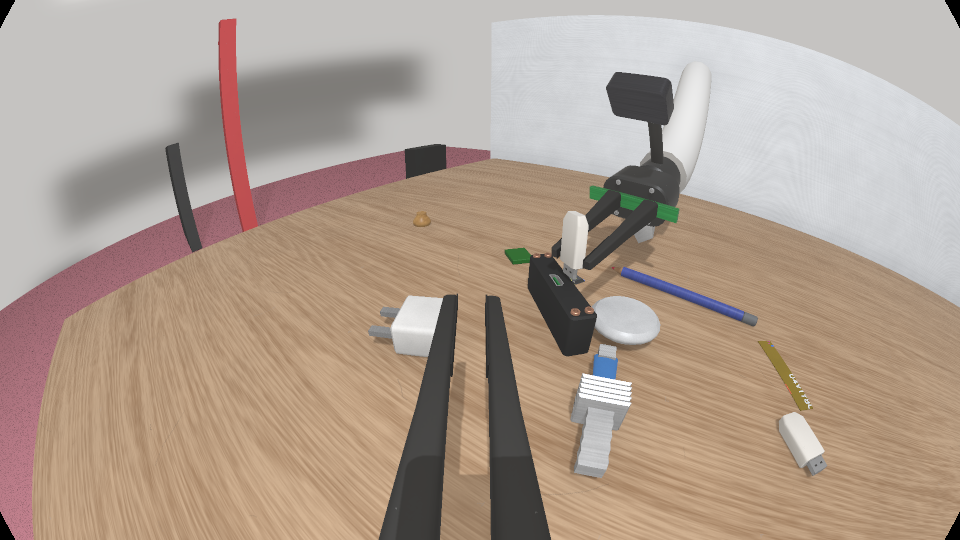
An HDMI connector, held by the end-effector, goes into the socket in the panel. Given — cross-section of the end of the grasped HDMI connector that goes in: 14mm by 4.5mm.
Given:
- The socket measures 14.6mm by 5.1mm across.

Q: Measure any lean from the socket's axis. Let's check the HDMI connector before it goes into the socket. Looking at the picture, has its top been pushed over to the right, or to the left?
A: Left
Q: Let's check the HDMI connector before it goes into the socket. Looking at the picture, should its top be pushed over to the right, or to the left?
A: Right
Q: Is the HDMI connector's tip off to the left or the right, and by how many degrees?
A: The right, 2°
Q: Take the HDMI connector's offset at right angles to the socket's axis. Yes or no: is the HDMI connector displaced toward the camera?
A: No
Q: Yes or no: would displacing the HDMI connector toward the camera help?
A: Yes
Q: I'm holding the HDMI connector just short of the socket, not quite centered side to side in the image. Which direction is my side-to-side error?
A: Rightward.
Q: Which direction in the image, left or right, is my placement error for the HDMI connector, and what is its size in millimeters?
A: Right, 9.0 mm
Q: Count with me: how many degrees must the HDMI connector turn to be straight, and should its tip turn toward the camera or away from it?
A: 4 degrees, away from the camera.
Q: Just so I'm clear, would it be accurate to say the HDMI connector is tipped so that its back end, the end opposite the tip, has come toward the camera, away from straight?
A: No
